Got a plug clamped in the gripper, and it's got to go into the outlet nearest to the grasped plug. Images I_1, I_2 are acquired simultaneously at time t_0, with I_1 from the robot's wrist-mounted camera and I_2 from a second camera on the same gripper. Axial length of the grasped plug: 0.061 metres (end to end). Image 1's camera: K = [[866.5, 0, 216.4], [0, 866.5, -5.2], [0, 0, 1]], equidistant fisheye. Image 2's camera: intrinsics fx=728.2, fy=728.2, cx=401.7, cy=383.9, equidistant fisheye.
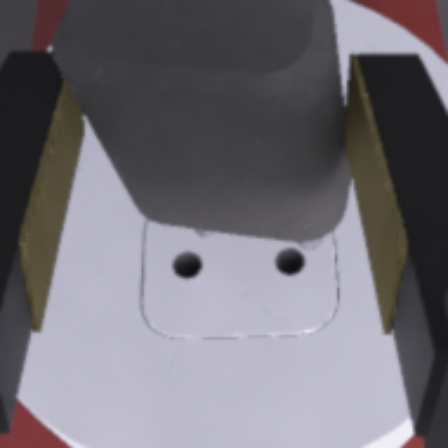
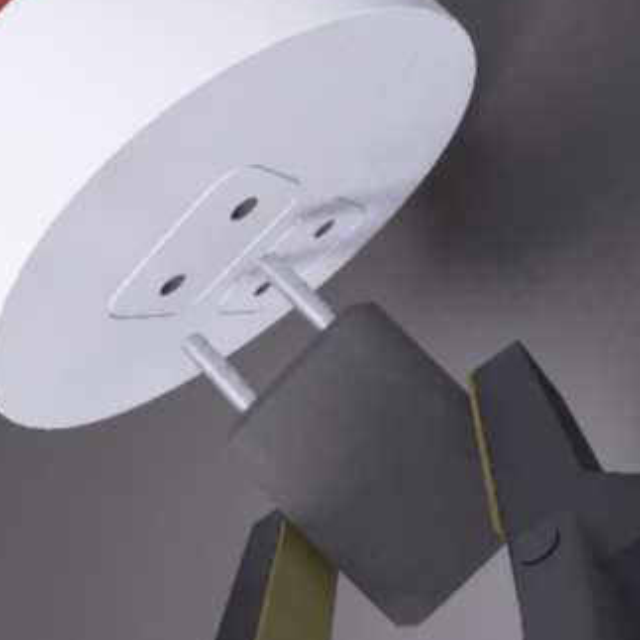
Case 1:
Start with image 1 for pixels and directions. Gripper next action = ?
Tilt the plug's back end 5.7° right, pivoting on its tip. Turn it 13.1° counterclockwise, as seen from its back end. Move the plug 4.0 mm left and 1.6 mm closer to the camera. Then guide it straight in.
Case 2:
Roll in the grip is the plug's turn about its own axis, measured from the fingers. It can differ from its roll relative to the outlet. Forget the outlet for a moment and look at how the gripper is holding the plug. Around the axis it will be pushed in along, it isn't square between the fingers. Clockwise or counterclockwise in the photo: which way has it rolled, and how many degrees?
clockwise, 13.0 degrees
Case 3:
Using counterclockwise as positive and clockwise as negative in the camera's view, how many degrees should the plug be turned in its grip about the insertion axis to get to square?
+13.0°
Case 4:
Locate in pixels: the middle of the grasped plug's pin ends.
(257, 234)
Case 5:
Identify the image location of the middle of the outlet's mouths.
(238, 263)
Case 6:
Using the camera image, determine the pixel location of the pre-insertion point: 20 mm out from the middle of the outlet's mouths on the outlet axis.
(231, 217)
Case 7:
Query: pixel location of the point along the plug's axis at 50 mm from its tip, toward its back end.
(203, 72)
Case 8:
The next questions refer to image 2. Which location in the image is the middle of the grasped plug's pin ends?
(226, 299)
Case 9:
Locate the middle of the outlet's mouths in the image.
(207, 247)
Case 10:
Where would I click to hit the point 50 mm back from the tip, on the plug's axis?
(432, 509)
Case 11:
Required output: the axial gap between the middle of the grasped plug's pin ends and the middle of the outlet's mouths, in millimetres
8.5 mm
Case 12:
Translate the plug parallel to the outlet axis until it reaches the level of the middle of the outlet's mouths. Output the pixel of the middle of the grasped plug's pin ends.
(198, 263)
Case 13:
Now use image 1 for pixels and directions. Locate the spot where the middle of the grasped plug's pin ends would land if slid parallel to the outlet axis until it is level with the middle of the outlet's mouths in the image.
(259, 253)
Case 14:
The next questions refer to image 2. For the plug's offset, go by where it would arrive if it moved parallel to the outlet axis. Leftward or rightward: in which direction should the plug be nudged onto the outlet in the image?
Rightward
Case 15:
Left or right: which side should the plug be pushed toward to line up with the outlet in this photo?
right
